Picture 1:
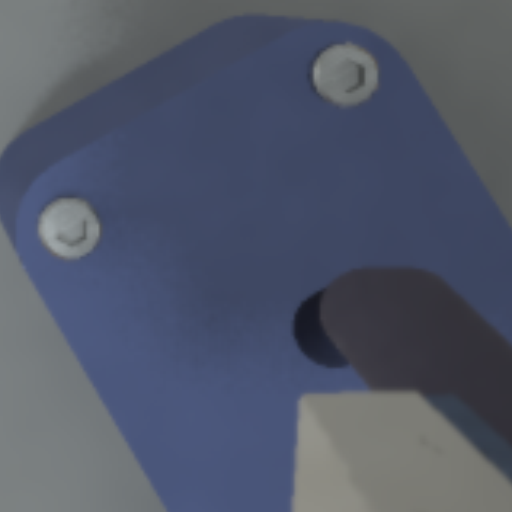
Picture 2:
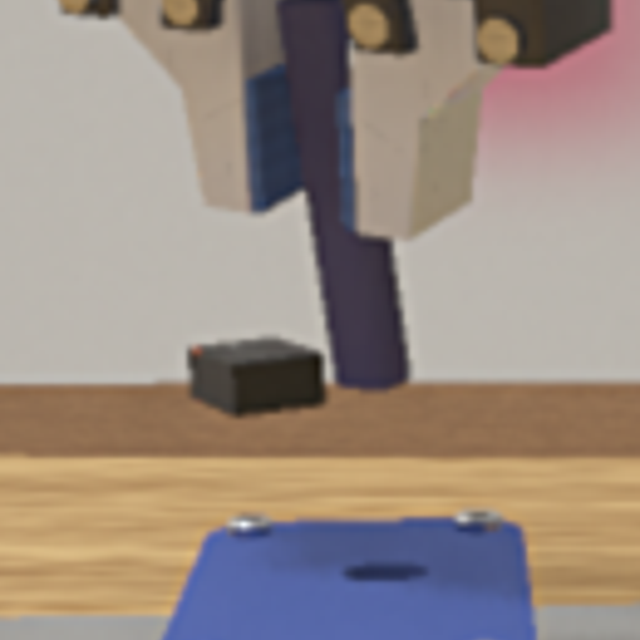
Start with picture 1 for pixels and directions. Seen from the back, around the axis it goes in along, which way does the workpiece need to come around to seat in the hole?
Counterclockwise
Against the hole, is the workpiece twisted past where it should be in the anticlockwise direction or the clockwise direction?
clockwise
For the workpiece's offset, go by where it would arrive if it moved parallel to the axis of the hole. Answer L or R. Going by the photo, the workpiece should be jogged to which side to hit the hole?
R
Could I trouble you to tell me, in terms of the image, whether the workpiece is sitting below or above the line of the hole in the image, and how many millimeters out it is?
Above, 6.6 mm
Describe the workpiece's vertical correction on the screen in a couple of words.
Move it down
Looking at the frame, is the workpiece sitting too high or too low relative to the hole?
Too high
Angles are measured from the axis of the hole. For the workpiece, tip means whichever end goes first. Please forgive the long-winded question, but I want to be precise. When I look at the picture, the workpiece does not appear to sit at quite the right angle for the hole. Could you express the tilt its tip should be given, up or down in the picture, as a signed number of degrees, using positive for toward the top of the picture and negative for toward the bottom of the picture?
-12°
